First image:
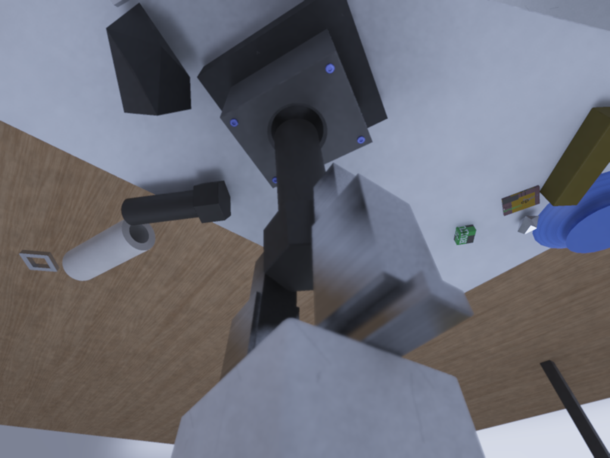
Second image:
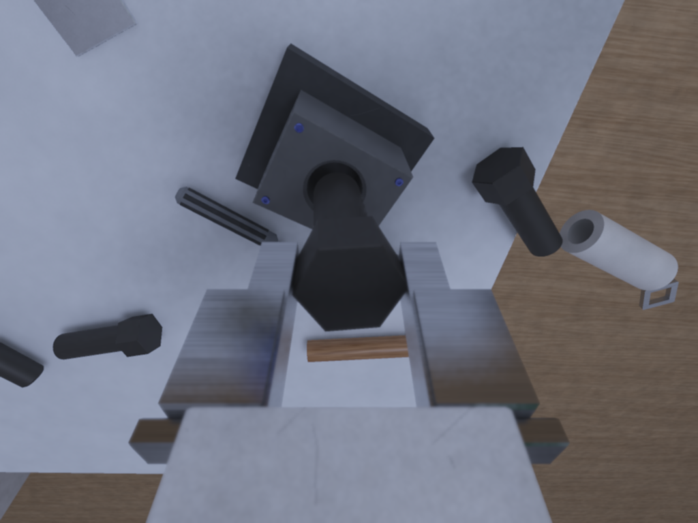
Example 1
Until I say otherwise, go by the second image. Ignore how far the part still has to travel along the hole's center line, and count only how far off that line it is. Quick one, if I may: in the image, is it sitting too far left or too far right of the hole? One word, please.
right
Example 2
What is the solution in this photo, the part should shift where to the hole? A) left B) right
A
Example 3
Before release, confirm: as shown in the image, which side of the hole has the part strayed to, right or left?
Right
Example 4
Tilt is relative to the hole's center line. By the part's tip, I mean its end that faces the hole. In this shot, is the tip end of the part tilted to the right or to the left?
It's tilted to the left.
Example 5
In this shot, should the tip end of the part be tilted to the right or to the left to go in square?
It should be tilted to the right.
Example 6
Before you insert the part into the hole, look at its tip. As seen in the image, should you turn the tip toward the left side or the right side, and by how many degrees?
The right side, 3 degrees
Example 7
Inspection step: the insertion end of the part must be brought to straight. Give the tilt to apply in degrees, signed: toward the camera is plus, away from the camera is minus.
6°
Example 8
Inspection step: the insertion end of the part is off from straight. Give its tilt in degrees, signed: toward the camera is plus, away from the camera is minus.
-6°
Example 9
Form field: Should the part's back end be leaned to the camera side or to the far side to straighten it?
The back end should be leaned 6° to the far side.
